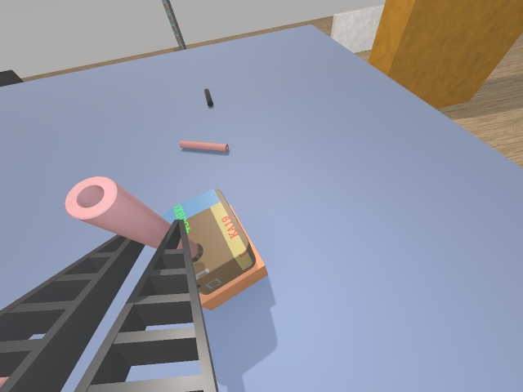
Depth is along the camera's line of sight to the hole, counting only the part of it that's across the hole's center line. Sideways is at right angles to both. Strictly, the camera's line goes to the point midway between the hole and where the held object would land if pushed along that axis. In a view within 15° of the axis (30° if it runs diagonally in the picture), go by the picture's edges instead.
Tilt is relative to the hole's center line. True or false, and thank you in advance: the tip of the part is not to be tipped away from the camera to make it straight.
True
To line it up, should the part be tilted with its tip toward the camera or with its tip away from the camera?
Tilt it 14.3° with its tip toward the camera.
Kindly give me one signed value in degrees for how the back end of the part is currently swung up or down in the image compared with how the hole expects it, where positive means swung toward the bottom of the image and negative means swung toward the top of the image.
+3.7°
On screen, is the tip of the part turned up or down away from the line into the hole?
up
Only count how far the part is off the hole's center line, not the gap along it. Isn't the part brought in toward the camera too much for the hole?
Yes
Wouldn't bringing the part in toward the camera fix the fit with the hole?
No
